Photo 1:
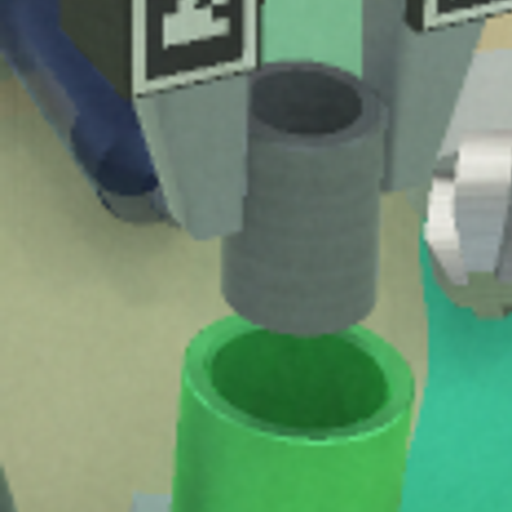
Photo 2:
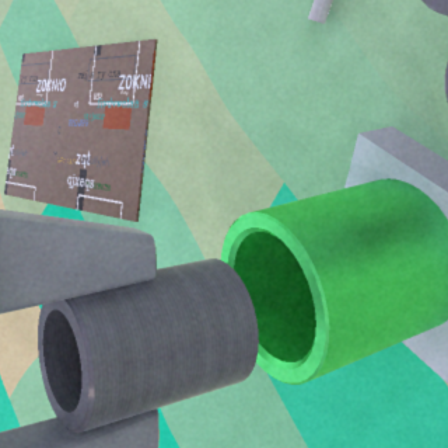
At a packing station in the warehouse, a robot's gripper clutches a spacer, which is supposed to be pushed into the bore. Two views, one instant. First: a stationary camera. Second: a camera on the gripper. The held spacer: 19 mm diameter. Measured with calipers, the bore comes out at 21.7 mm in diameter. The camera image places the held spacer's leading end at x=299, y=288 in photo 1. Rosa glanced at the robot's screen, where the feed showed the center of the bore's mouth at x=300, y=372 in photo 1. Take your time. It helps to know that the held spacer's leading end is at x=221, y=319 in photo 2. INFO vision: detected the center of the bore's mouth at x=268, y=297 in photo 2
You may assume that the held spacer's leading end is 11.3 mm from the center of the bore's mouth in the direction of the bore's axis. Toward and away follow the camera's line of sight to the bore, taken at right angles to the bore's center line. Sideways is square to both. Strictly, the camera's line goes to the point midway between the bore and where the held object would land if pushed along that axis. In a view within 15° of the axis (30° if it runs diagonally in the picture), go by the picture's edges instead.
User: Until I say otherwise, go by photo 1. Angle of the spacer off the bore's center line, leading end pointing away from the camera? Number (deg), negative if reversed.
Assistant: +2
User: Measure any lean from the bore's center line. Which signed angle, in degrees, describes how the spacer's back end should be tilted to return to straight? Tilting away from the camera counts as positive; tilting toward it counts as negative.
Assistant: +2°
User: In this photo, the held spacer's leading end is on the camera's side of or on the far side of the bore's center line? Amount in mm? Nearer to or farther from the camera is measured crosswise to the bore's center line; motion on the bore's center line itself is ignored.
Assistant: far side, 1.8 mm
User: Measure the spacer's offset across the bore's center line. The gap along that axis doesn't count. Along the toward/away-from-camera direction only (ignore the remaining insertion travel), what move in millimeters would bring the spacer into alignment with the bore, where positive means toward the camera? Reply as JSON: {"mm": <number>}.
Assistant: {"mm": 1.8}
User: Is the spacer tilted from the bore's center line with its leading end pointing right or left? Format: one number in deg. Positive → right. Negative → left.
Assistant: +3
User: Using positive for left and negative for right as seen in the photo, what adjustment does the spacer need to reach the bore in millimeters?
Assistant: -1.2 mm
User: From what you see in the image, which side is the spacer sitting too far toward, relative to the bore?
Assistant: The left
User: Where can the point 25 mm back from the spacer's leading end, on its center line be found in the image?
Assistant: x=304, y=119
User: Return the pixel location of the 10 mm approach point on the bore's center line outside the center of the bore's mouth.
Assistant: x=307, y=307
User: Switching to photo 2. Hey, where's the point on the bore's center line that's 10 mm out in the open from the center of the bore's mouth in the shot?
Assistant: x=220, y=313
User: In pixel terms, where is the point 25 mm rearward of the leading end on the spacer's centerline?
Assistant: x=77, y=356
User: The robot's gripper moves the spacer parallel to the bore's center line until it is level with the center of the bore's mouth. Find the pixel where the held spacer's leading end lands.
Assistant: x=276, y=300
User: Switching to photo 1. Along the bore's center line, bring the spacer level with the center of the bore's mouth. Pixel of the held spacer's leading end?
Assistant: x=291, y=362
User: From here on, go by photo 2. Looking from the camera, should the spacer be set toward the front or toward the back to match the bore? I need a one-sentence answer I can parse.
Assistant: It should be set toward the back.
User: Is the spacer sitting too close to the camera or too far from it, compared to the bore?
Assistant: Too close
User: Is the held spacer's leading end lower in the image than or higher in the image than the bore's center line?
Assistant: lower
